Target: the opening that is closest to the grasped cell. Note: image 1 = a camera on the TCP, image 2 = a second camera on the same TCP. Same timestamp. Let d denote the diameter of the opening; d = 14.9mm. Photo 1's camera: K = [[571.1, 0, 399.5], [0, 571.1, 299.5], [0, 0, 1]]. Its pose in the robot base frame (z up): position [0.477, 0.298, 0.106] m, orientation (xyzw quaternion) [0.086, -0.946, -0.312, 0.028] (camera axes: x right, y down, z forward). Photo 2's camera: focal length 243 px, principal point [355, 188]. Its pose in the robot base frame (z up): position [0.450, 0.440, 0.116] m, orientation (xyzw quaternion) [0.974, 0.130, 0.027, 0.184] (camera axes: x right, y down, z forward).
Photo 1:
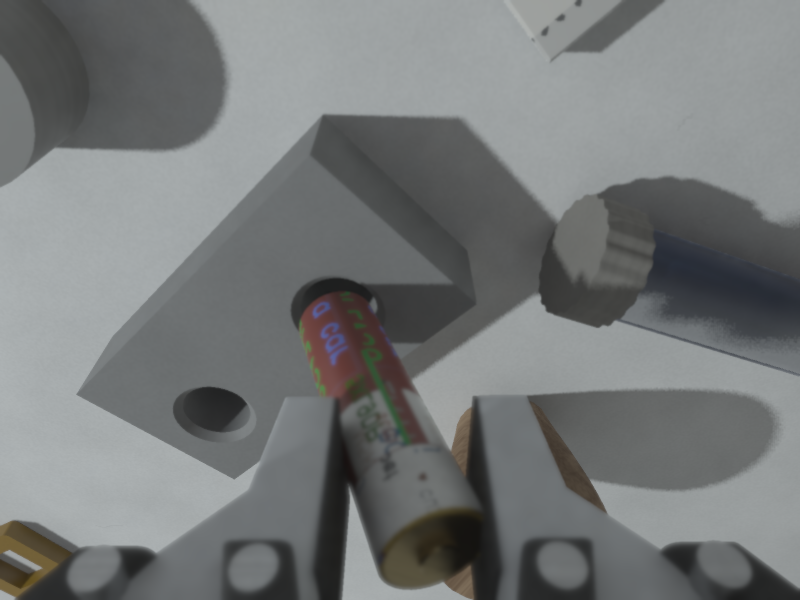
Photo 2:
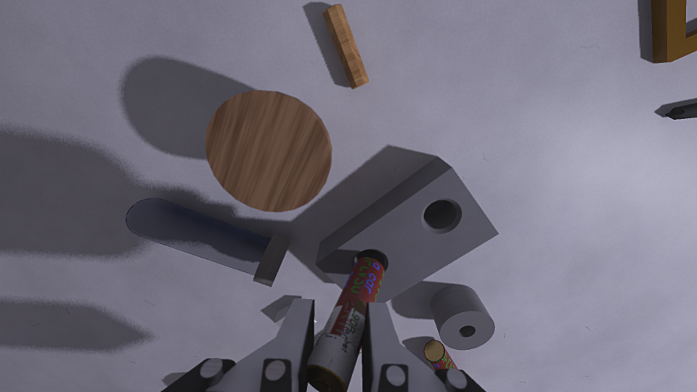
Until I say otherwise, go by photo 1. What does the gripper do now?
Tilt the grasped cell's rear end 18 degrees to the left and 8 degrees away from the viewer, pivoting on its tip. Then guide it straight in.
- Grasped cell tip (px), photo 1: [336, 323]
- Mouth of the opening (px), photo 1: [338, 314]
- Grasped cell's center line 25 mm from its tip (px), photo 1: [375, 411]
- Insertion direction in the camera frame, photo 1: [0.00, -0.60, 0.80]
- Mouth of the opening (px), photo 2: [369, 264]
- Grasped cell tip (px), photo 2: [369, 268]
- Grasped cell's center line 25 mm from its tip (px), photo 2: [352, 312]
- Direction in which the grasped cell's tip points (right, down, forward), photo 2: [0.32, -0.39, 0.86]
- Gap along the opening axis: 0.003 m
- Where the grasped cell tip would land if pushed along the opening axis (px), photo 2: [369, 264]
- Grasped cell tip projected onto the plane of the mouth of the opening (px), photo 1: [338, 313]
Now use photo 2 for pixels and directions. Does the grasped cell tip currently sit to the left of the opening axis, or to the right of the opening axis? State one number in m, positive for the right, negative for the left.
0.000
